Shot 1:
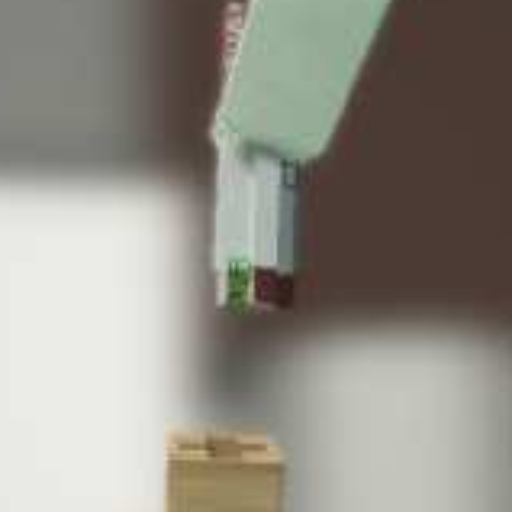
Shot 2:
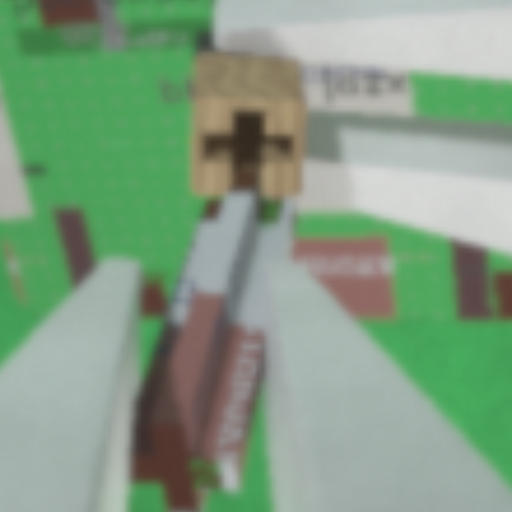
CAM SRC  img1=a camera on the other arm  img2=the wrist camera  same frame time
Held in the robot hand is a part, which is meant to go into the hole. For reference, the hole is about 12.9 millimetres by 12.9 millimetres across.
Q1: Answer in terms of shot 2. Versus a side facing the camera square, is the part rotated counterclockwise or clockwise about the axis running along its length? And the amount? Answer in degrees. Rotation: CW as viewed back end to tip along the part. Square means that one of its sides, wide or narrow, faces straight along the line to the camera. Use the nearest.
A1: 20° counterclockwise
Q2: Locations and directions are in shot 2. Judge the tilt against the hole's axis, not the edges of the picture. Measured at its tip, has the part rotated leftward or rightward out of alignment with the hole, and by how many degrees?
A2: Rightward, 11°
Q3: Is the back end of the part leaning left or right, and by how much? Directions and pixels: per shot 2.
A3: Left, 11°
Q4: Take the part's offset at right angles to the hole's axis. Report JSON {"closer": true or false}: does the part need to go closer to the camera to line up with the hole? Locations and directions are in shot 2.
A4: {"closer": false}
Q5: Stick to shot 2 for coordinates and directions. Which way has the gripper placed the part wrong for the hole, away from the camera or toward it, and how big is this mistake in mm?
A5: Toward the camera, 3 mm.
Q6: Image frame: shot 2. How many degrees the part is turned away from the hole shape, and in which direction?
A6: 8° counterclockwise
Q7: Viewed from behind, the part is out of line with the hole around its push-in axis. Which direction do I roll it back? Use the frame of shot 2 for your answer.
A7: Clockwise
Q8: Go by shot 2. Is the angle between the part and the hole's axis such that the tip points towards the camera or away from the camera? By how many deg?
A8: 2° away
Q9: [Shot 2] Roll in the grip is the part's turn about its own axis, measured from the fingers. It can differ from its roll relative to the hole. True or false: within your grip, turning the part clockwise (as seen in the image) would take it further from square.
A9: False
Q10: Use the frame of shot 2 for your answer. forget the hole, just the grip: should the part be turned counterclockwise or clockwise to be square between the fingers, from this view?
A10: clockwise
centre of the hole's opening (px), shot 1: [223, 447]
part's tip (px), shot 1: [253, 308]
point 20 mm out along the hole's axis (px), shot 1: [229, 310]
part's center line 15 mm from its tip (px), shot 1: [256, 205]
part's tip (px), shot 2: [252, 209]
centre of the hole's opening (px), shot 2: [248, 148]
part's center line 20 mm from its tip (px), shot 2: [223, 308]
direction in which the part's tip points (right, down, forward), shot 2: [0.21, -0.38, 0.90]
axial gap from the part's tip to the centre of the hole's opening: 20 mm
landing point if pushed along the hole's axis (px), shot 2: [247, 127]
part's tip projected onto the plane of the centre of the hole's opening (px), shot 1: [246, 447]
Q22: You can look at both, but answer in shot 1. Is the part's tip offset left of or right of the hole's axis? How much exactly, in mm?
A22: 3 mm right
